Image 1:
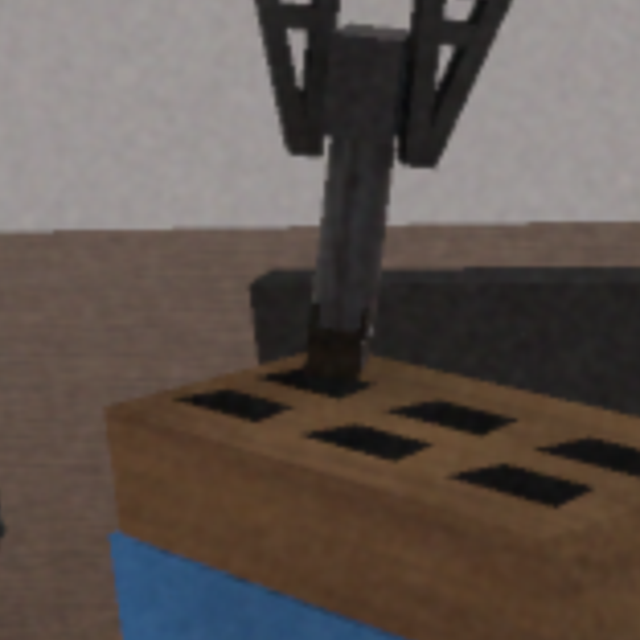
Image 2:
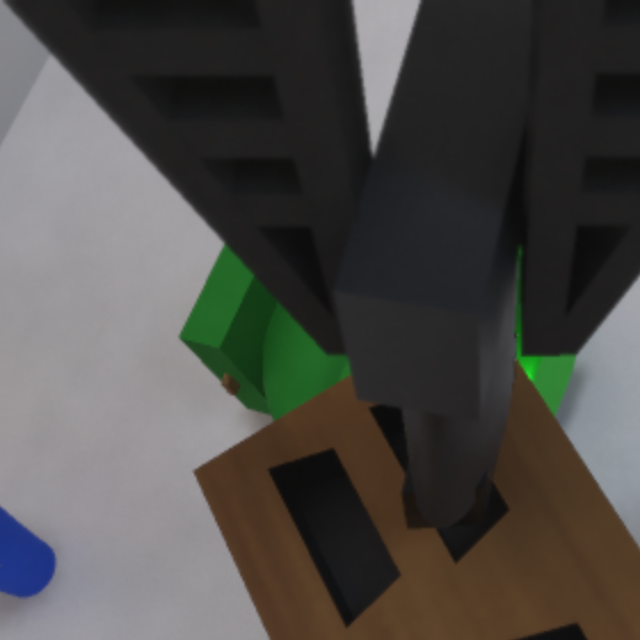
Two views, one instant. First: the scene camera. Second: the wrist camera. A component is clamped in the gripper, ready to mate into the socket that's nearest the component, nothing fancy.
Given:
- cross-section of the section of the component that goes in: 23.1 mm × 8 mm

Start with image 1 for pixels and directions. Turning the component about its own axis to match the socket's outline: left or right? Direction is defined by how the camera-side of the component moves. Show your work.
Across its tip, its midline runs from (312, 363) to (363, 369)
Matched to the socket, that would run from (316, 366) to (358, 366)
So it's rolled about 39° left
Answer: Right

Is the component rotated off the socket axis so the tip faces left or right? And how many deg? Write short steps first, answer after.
Tip at (337, 366)
30 mm back along its center line: (360, 166)
If it were straight, that would be at (314, 167)
The difference has a component of 45.4 px right
At about 6.83 px/mm, that's 45.4 / 6.83 = 6.6 mm
Its upper end leans asin(6.6 / 30) = 13° that way, so its tip points left
Answer: 13° left

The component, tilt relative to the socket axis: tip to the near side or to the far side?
Near side

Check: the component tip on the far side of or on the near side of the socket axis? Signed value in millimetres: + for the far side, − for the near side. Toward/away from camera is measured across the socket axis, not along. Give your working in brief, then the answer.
Image 1: tip at (337, 366), socket at (318, 381)
Image 2: tip at (464, 447), socket at (441, 464)
Let g be the gap along the axis, d the offset away from image 1's camera, and s the offset to the right in image 1
s ≈ 3.2 mm
In image 1 it looks 2.0 mm out along the axis: 0.97 g + 0.24 d = 2.0
In image 2 it looks 0.1 mm out along the axis: 0.47 g + 0.72 d - 0.51 s = 0.1
Solving: g = 1.7 mm, d = 1.3 mm
Answer: 1.3

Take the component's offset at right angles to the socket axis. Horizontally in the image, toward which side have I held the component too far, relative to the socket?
The right.
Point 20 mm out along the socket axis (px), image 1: (302, 250)
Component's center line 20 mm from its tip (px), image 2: (461, 353)
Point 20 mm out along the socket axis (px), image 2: (387, 385)
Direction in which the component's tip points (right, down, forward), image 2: [0.02, 0.37, 0.93]
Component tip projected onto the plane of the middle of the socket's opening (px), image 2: (468, 453)
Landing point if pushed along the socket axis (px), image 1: (339, 377)
